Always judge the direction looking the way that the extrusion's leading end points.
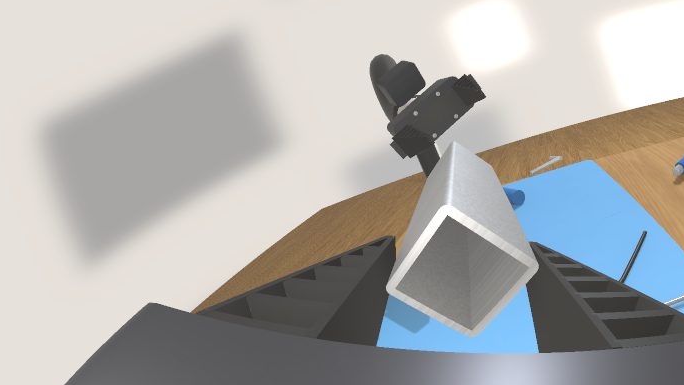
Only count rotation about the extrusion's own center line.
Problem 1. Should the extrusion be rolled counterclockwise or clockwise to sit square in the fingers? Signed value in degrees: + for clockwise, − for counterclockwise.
-32
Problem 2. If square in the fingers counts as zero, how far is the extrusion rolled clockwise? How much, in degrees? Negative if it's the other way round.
+32
